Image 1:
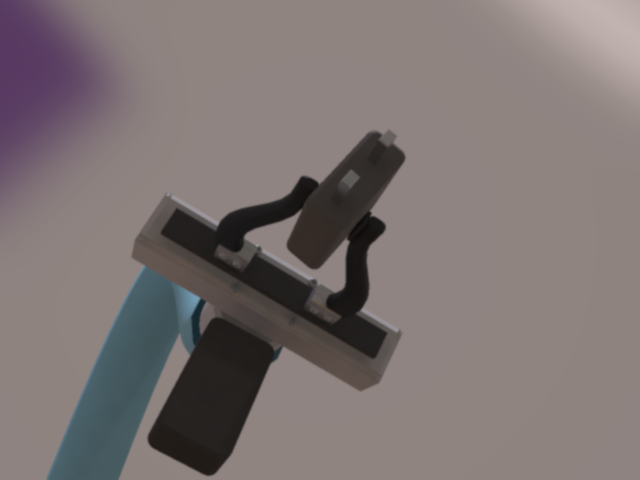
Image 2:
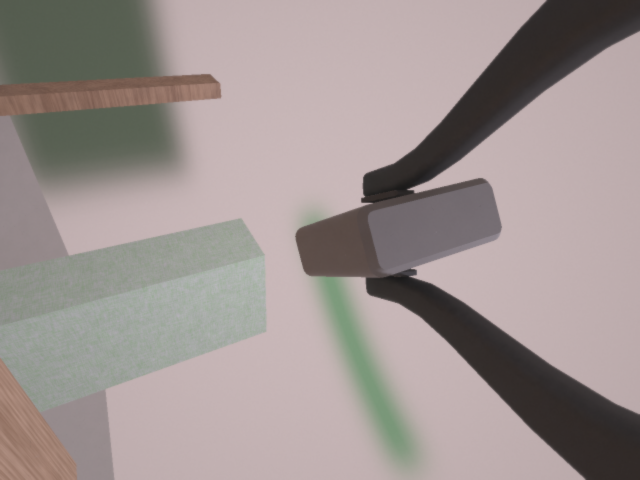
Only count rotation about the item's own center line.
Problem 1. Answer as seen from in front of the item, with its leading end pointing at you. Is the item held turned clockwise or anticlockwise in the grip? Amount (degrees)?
11.8° clockwise

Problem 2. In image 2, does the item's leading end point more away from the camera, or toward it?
Away

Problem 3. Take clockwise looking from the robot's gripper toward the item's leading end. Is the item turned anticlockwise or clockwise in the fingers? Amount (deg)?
11.8° anticlockwise

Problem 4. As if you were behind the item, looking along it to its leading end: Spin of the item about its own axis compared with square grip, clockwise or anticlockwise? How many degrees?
11.8° anticlockwise

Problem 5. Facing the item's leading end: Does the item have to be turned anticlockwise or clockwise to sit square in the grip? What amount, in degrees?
11.8° anticlockwise
